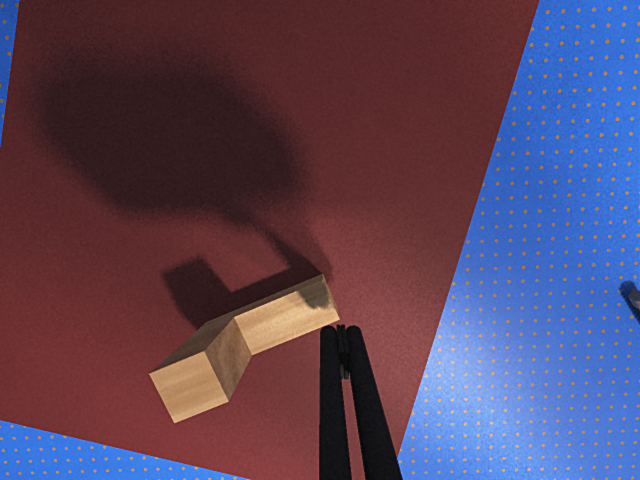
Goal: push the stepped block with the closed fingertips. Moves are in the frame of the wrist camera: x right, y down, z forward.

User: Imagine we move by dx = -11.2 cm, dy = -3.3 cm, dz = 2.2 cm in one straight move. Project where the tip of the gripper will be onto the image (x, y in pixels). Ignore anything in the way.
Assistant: [158, 268]

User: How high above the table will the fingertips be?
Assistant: 1.6 cm

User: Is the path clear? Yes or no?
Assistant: Yes

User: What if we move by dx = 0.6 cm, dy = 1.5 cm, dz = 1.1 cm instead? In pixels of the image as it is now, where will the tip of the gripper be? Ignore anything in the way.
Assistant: [348, 354]

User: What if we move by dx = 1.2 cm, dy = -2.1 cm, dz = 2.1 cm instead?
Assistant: [357, 289]

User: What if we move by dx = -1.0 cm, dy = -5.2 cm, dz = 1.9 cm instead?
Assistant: [321, 239]
